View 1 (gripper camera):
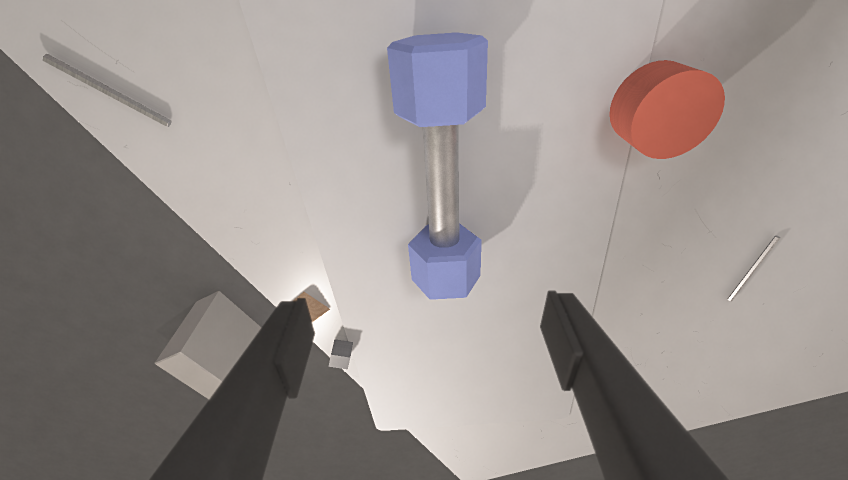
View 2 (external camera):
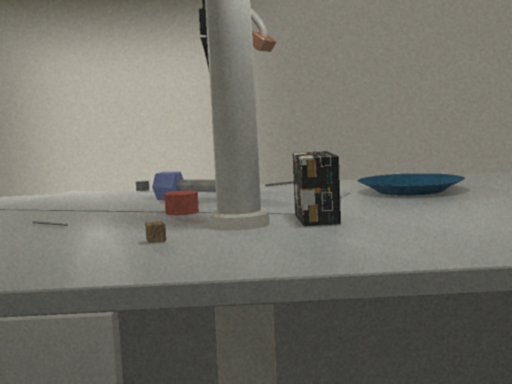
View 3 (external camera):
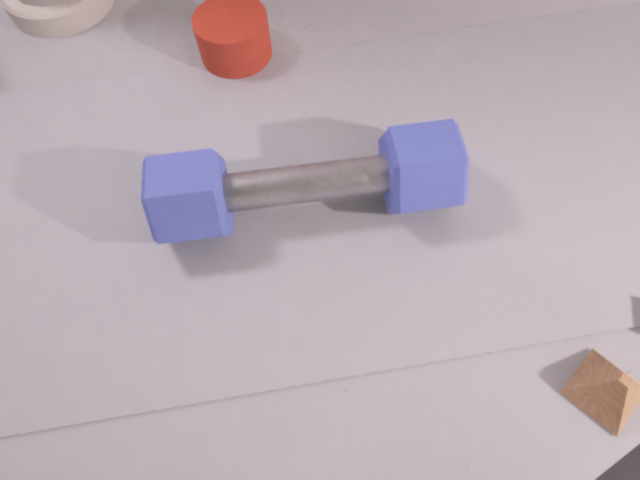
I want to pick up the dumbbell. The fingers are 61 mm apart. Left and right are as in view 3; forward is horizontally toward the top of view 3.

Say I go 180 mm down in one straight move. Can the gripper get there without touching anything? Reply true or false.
false
